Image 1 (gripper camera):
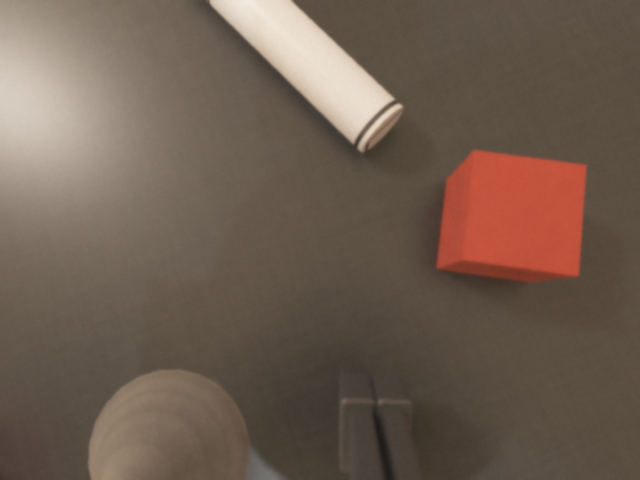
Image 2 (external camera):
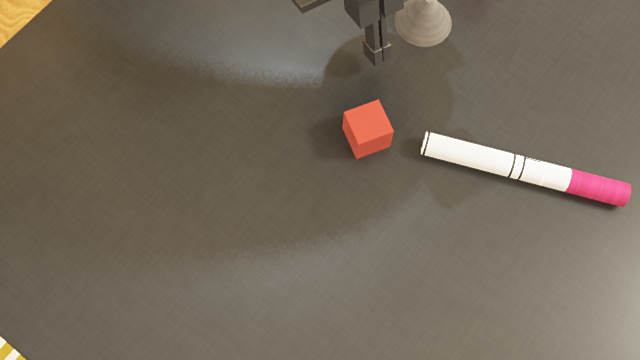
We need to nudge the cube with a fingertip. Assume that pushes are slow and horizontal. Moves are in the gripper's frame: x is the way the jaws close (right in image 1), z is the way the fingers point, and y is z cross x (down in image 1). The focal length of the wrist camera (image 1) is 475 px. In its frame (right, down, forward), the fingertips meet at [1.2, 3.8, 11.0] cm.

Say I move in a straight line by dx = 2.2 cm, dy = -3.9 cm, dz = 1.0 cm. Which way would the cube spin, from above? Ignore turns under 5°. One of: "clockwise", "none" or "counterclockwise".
clockwise
